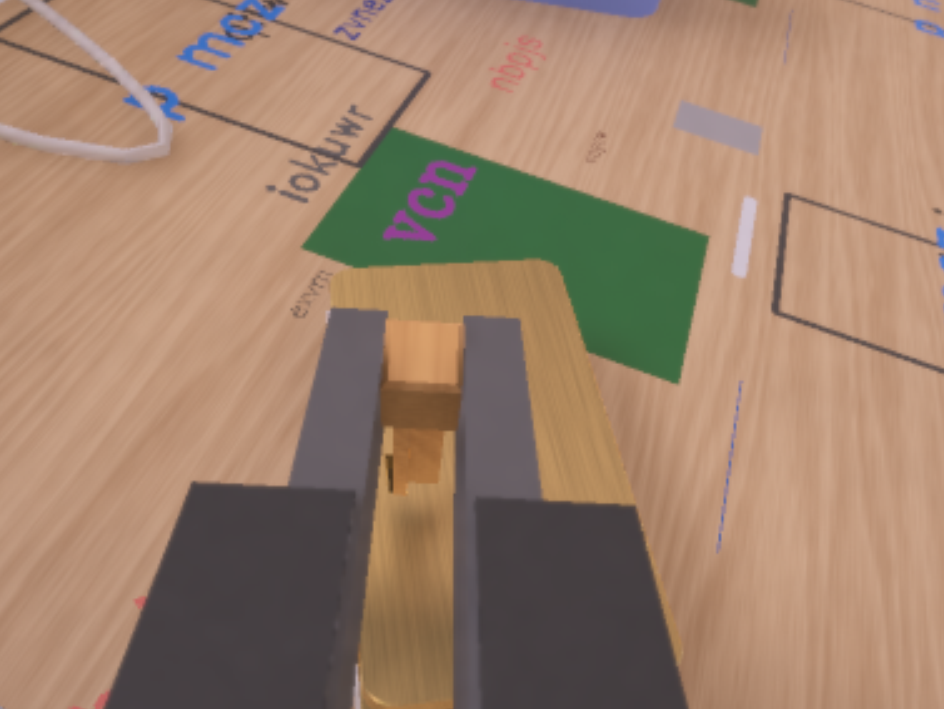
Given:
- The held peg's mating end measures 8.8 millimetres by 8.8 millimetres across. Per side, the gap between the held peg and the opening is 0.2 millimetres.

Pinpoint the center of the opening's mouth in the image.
(410, 471)
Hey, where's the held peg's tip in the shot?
(416, 475)
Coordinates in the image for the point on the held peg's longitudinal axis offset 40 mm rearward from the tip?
(422, 380)
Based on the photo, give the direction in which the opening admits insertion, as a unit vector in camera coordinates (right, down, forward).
[-0.06, 0.68, 0.73]
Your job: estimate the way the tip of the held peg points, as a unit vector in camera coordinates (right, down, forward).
[-0.06, 0.49, 0.87]
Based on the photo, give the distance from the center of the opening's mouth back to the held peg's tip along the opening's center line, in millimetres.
7 mm
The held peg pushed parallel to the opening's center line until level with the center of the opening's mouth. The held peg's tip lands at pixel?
(415, 496)
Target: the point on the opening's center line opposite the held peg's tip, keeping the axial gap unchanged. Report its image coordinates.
(411, 449)
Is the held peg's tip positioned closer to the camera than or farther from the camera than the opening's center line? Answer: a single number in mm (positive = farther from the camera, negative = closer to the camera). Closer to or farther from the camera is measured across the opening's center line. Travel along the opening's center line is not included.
-6
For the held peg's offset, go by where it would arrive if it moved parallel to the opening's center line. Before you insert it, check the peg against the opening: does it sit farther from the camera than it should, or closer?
Closer
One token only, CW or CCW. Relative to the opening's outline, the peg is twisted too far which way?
CW
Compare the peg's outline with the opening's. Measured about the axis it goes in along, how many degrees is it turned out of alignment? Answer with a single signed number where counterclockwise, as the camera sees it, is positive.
-9.3 degrees
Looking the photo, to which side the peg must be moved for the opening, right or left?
Left
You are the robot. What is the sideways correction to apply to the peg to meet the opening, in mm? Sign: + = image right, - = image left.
-1 mm
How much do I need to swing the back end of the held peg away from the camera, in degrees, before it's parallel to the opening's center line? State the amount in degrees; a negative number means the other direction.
13.6
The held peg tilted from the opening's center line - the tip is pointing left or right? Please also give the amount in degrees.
0.0°
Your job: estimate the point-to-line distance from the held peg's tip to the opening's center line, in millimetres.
6 mm
